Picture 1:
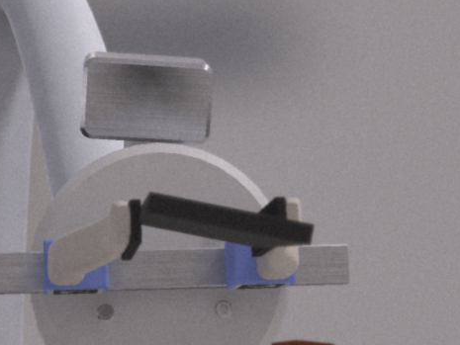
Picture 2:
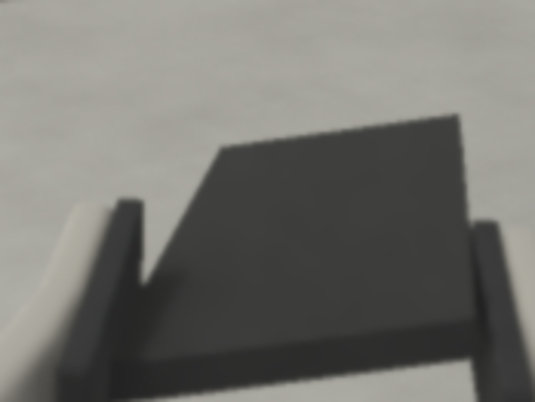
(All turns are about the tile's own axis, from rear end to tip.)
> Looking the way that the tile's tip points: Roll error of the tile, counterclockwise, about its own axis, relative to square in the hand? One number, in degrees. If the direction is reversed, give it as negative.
+12
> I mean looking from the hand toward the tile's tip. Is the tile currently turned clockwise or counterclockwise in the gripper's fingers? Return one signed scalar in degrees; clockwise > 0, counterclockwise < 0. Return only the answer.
-12
